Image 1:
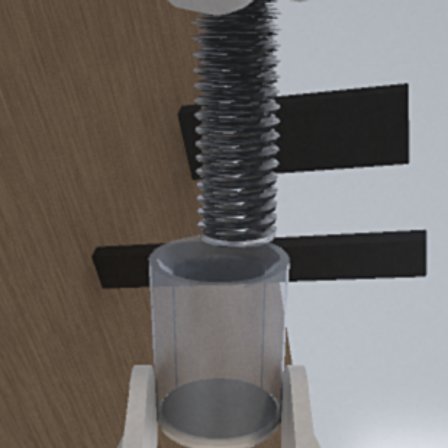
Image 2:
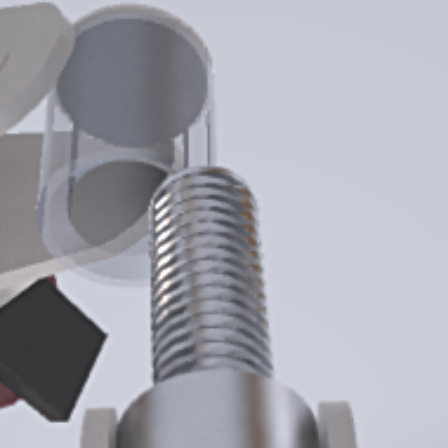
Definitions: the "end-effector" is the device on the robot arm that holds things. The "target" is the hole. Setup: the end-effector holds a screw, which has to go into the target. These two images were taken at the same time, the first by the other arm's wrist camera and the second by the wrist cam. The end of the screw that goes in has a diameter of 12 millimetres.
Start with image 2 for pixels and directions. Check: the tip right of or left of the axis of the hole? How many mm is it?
8.2 mm right
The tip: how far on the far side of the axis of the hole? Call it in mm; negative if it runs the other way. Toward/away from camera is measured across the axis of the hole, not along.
-2.5
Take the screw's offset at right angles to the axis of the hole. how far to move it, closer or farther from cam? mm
farther, 2.5 mm
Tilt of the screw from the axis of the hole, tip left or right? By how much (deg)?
1° left
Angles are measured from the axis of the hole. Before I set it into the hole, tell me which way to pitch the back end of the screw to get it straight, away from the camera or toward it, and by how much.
Away from the camera by 2°
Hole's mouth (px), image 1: (219, 258)
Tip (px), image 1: (237, 236)
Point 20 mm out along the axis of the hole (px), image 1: (219, 109)
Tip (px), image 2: (203, 207)
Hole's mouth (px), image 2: (128, 221)
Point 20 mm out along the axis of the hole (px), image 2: (124, 354)
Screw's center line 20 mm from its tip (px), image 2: (210, 336)
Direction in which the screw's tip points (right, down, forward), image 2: [-0.04, -0.78, 0.63]
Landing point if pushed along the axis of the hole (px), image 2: (203, 204)
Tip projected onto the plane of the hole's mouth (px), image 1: (237, 238)
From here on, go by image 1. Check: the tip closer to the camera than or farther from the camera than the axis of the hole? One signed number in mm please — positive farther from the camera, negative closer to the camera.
8.1
